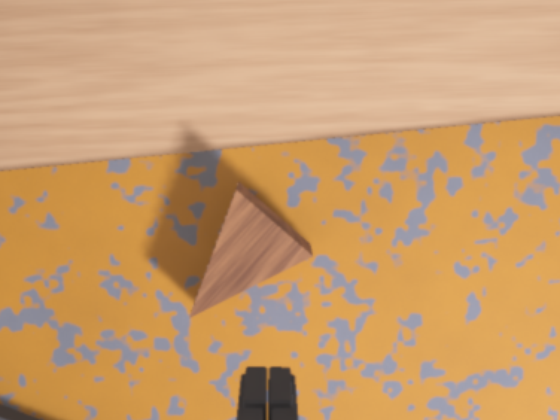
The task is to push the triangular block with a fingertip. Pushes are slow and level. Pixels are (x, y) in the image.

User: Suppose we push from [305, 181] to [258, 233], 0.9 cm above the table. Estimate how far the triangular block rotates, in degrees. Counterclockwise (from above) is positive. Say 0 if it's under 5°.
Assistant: 0
